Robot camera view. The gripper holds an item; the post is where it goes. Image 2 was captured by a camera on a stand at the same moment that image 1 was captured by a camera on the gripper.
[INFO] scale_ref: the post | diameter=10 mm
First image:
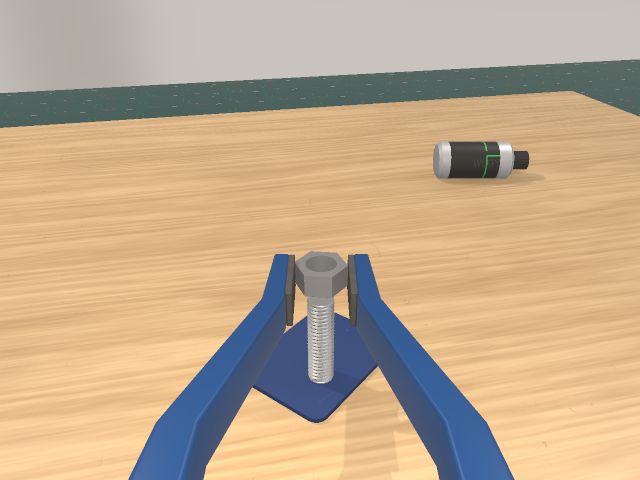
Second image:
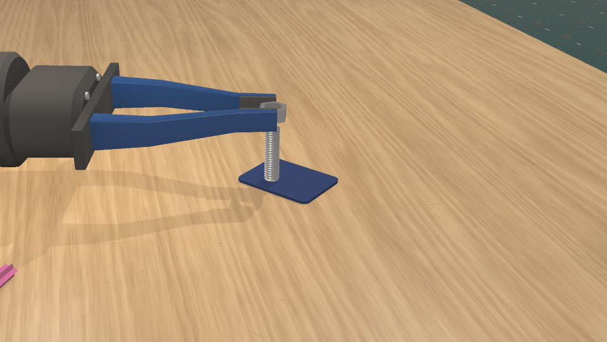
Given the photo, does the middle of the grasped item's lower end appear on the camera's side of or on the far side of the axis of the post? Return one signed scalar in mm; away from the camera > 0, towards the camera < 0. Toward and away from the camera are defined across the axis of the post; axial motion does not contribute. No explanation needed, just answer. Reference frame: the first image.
+0.1

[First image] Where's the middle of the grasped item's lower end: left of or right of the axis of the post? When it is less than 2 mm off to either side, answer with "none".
none

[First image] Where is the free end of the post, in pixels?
(320, 298)

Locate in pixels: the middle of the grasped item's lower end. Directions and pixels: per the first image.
(321, 284)

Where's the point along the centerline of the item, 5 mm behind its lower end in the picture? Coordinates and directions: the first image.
(321, 272)

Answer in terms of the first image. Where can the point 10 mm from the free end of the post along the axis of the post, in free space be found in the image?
(320, 274)

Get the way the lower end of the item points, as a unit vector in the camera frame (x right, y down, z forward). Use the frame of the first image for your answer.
[0.00, 0.87, 0.49]

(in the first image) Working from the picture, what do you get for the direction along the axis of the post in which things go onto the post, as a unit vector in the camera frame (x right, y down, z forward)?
[0.00, 0.87, 0.49]

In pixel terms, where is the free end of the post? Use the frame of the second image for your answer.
(272, 127)

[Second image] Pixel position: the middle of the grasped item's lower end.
(272, 118)

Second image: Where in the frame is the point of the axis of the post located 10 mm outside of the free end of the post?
(272, 112)

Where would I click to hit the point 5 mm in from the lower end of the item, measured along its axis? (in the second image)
(272, 111)

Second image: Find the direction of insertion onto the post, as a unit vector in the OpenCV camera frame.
[-0.04, 0.90, 0.44]

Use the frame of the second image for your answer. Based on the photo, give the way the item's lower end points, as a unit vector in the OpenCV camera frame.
[-0.04, 0.90, 0.44]

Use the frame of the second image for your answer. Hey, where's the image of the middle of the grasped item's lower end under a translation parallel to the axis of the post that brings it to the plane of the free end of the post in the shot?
(272, 127)

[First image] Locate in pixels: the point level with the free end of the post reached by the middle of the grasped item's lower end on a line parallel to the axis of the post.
(321, 298)

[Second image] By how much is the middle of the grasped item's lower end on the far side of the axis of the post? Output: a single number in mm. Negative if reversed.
-0.1
